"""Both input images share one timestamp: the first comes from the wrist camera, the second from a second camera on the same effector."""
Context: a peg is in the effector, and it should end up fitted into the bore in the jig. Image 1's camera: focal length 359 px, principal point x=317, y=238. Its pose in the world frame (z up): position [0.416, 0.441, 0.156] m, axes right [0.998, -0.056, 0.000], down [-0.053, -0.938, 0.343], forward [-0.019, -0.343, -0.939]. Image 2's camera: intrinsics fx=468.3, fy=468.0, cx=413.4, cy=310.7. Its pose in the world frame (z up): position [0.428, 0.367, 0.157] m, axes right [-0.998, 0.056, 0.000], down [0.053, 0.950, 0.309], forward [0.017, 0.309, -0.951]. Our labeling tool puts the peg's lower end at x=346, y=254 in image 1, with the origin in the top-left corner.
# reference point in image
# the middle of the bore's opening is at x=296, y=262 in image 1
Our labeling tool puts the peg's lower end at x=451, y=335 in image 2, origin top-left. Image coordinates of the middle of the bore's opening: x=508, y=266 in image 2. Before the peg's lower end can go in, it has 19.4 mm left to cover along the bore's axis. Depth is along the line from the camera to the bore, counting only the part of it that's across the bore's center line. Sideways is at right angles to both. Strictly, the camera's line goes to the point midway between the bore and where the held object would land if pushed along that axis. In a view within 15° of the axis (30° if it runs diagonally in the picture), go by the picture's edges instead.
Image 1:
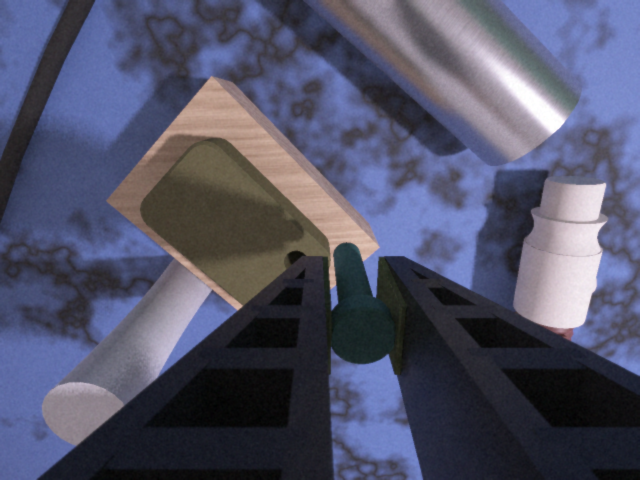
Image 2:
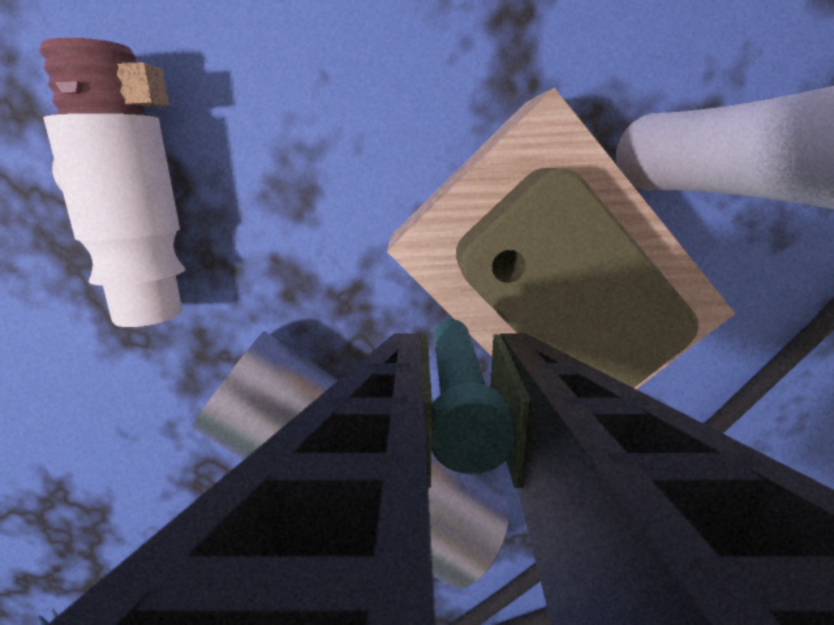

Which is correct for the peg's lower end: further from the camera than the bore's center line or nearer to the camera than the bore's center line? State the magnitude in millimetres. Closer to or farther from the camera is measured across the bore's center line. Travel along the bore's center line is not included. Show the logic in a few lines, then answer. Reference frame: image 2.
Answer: Image 2: tip at x=451, y=335, bore at x=508, y=266
Image 1: tip at x=346, y=254, bore at x=296, y=262
Let g be the gap along the axis, d the offset away from image 2's camera, and s the offset to the right in image 2
s ≈ -18.3 mm
In image 2 it looks 3.3 mm out along the axis: 0.29 g + 0.92 d + 0.26 s = 3.3
In image 1 it looks -3.8 mm out along the axis: 0.41 g - 0.74 d + 0.53 s = -3.8
Solving: g = 19.2 mm, d = 2.7 mm
Answer: 2.7 mm further

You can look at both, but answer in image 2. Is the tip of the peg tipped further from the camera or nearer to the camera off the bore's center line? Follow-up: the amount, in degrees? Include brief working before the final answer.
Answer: If it were straight, the peg would be seen about 22° from end-on
It's seen about 22° from end-on
Its tail end leans 22 - 22 = 0°
Answer: 0°
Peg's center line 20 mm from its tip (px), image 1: x=353, y=289
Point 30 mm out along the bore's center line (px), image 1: x=289, y=309
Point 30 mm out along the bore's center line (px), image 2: x=540, y=302
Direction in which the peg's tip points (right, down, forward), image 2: [0.00, -0.31, 0.95]
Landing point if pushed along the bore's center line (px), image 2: x=445, y=308
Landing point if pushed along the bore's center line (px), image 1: x=342, y=232
